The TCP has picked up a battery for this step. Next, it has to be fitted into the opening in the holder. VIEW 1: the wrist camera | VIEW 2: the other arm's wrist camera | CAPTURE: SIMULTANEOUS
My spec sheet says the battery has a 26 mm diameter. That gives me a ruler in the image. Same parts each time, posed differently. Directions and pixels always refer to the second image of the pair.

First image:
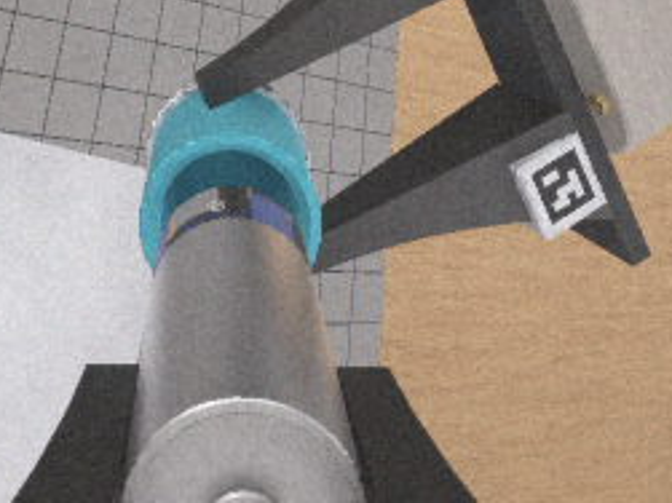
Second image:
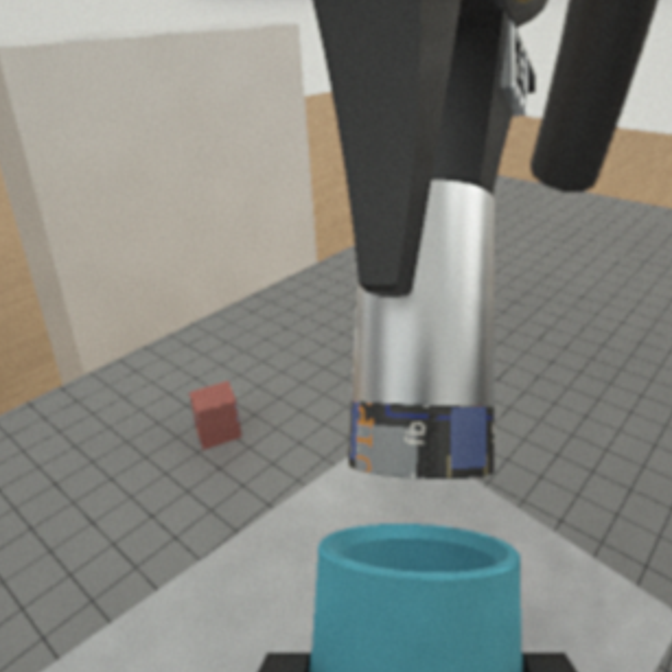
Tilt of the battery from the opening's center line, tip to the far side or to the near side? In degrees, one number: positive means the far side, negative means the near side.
0
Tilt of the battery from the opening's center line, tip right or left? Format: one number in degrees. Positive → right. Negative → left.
0
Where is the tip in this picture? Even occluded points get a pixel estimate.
(420, 469)
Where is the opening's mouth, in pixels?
(418, 545)

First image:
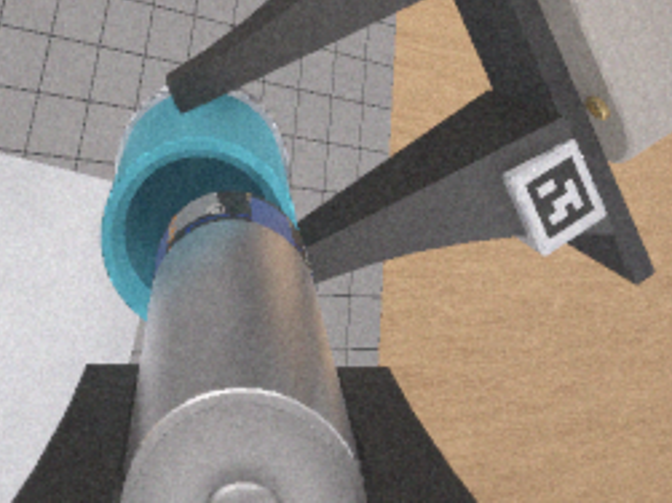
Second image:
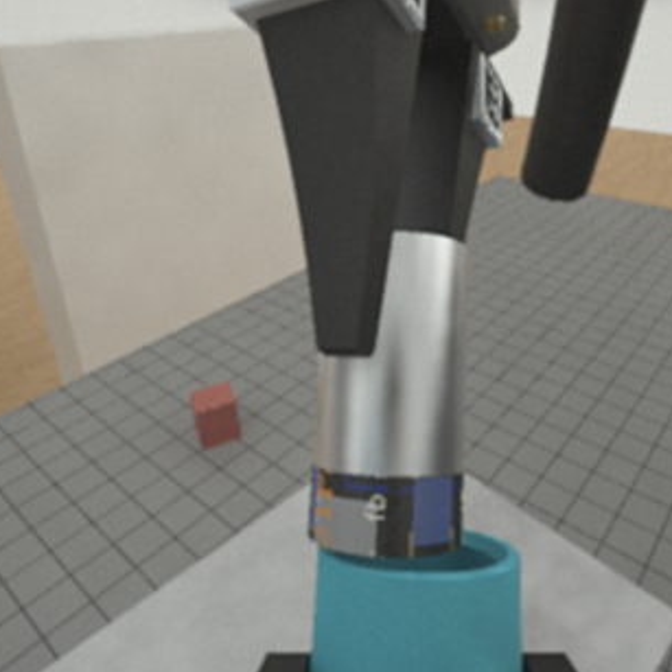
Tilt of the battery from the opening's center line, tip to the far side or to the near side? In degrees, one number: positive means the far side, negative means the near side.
0
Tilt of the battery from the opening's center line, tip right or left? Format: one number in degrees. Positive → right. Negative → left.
0
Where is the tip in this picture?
(385, 537)
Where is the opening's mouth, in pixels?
(418, 545)

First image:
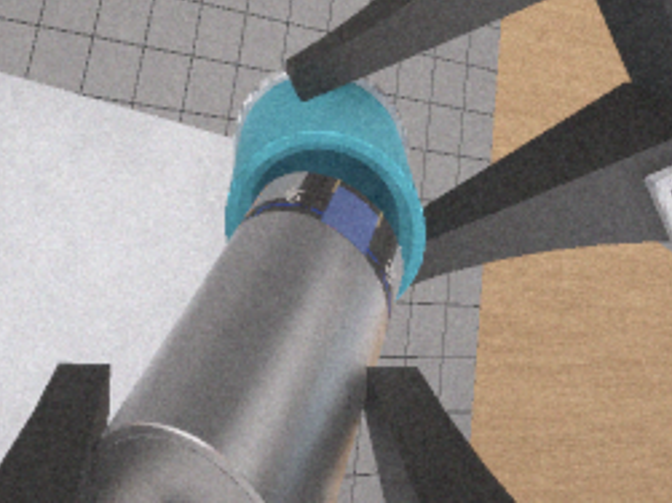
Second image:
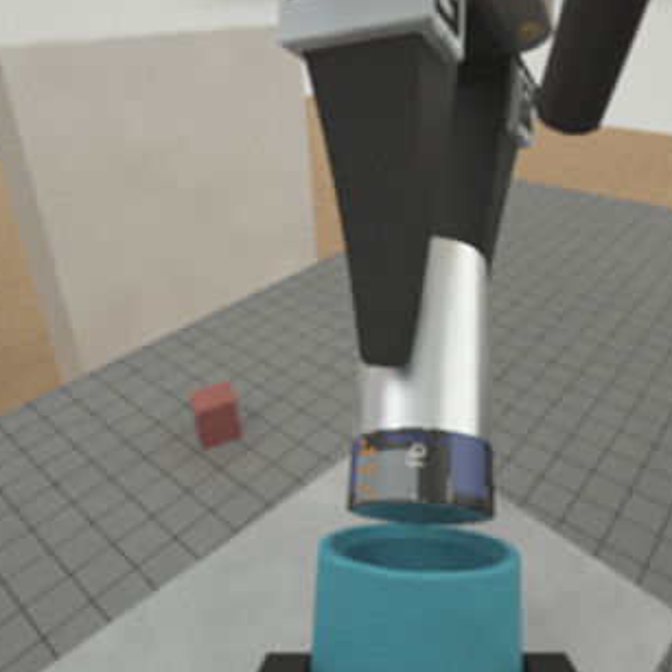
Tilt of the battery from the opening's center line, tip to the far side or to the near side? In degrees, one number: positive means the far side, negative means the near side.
-19
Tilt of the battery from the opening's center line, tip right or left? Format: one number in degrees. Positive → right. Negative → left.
0
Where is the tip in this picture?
(420, 515)
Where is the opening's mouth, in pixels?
(418, 545)

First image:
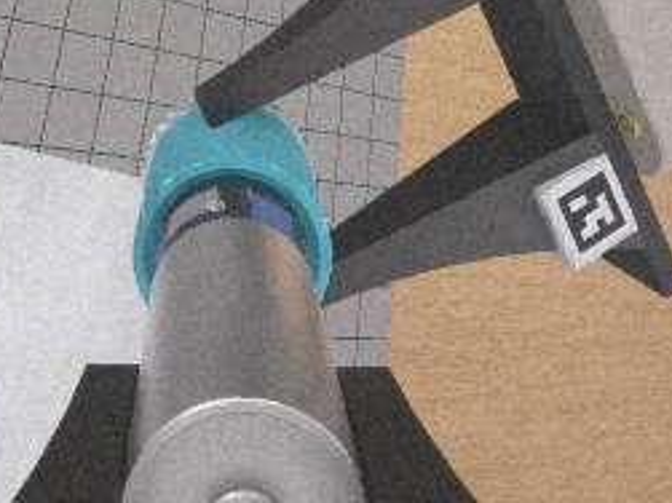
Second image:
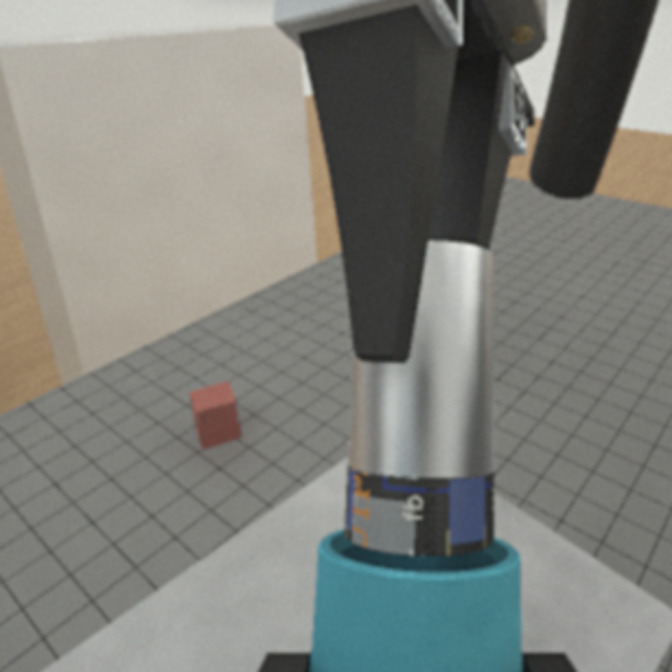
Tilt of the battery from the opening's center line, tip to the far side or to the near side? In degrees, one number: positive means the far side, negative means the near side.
0
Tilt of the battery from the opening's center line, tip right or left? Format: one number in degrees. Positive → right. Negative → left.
0
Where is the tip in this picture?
(418, 536)
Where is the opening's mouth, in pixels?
(418, 545)

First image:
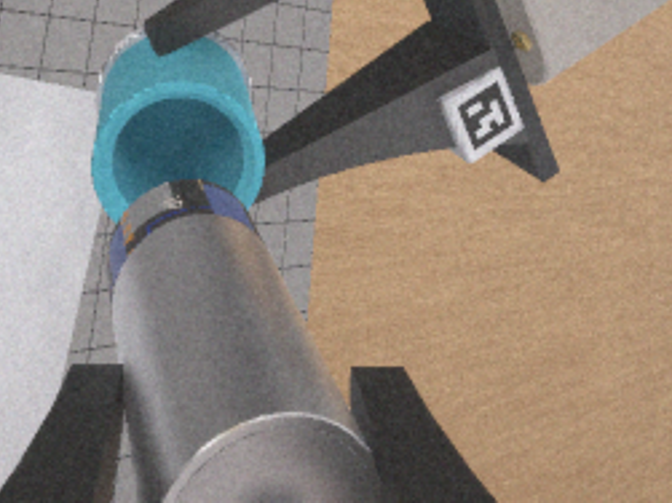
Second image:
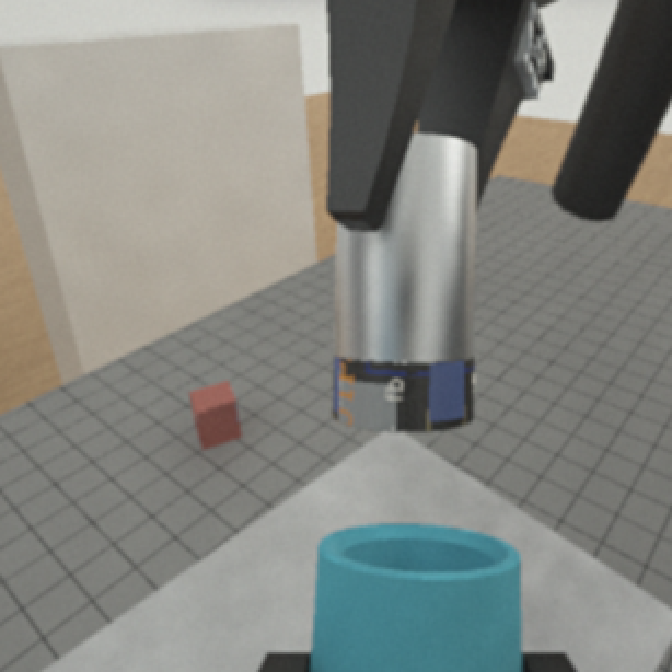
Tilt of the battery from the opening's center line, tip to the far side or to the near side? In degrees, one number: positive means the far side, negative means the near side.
9
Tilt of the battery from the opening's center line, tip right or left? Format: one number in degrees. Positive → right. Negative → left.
1
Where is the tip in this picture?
(402, 417)
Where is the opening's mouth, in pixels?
(418, 545)

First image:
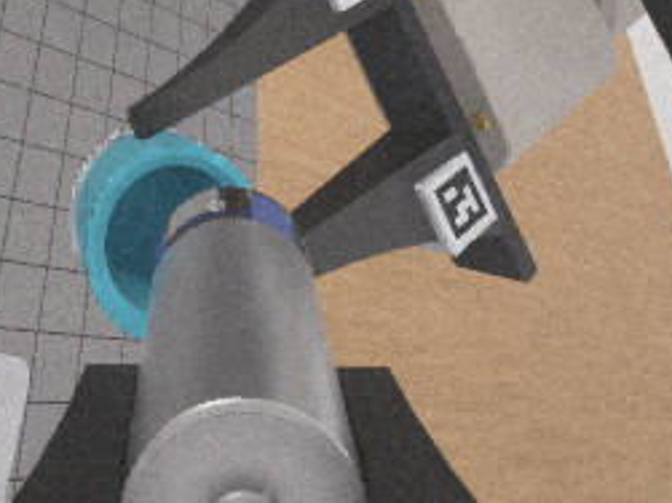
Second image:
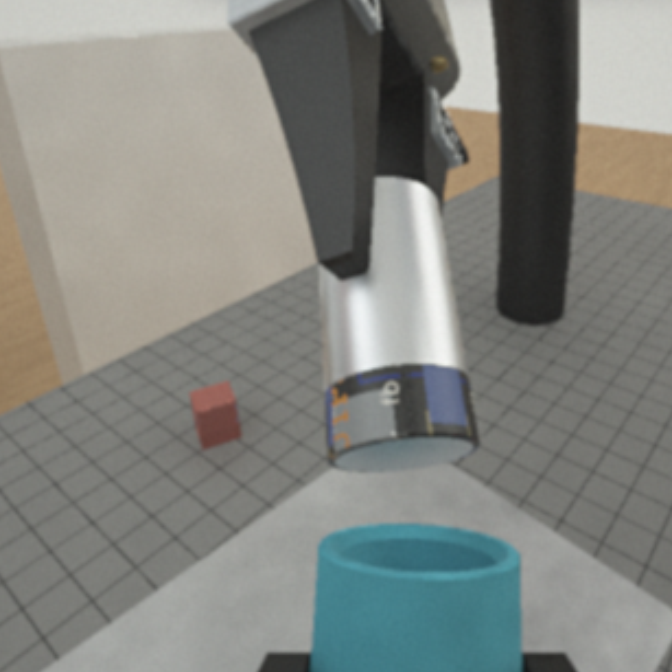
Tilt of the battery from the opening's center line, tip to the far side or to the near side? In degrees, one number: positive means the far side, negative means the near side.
-18
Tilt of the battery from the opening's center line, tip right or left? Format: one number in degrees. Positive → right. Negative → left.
9
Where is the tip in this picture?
(404, 456)
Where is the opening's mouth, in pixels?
(418, 545)
